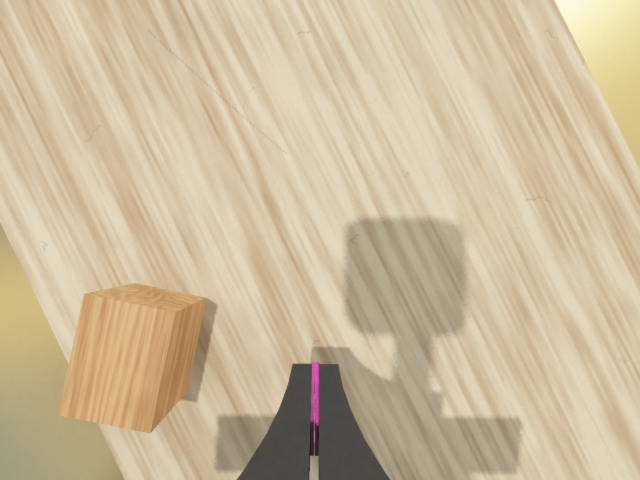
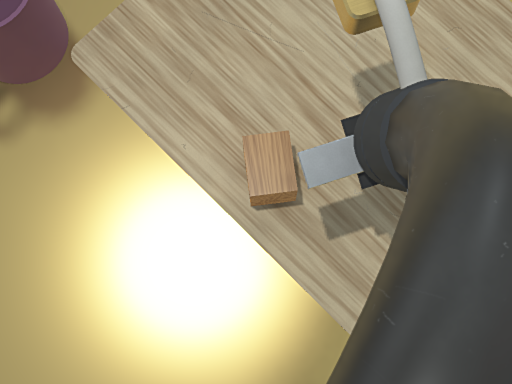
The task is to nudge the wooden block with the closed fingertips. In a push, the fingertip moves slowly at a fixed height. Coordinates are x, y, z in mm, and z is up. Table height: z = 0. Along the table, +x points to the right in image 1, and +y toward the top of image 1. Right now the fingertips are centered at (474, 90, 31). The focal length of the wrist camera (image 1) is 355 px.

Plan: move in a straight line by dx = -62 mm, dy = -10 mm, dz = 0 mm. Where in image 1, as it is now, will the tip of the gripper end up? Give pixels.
(144, 404)

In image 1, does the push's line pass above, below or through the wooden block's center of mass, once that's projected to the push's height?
Below it

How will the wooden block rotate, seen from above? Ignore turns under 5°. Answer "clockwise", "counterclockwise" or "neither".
clockwise
